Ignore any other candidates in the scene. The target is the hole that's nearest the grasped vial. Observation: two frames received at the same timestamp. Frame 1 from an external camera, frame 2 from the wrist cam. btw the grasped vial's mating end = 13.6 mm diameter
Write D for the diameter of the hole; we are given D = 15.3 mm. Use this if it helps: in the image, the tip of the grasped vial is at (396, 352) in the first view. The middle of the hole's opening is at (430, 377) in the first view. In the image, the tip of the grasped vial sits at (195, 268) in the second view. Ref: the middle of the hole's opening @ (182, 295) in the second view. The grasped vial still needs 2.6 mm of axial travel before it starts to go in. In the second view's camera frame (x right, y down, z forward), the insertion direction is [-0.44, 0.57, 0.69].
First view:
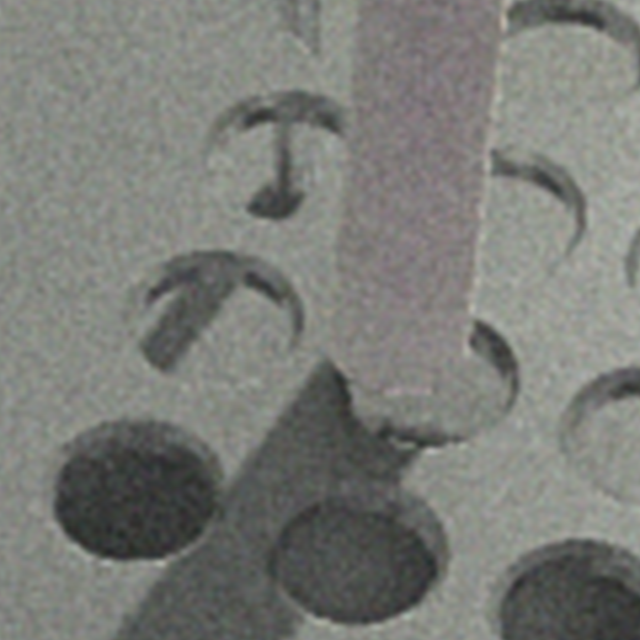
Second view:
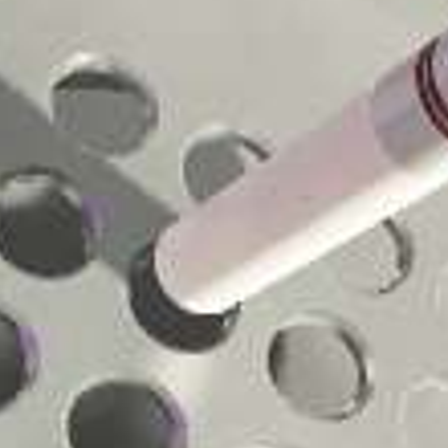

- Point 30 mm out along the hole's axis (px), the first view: (440, 171)
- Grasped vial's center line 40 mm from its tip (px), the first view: (431, 25)
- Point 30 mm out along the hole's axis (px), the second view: (259, 208)
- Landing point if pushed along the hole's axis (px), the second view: (189, 275)
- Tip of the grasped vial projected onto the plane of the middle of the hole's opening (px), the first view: (395, 369)
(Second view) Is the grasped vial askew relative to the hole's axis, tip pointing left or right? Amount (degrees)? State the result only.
Left, 9°
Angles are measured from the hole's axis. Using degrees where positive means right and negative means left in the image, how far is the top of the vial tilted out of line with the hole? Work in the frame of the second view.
9°
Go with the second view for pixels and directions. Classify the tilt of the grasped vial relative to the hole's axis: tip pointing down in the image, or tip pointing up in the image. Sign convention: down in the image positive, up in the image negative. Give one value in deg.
-3
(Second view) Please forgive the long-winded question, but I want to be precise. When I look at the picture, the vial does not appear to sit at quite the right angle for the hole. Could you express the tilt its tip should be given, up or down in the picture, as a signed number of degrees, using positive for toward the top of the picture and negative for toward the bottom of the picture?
-3°
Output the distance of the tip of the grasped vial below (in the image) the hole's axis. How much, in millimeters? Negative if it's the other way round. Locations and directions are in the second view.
-3.3
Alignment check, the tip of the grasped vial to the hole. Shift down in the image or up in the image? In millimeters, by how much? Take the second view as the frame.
Down, 3.3 mm
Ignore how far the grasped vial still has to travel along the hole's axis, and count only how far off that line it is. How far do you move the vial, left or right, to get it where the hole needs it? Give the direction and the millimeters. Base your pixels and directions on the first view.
3.3 mm right
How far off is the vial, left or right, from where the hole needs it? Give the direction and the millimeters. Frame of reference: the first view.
3.3 mm left
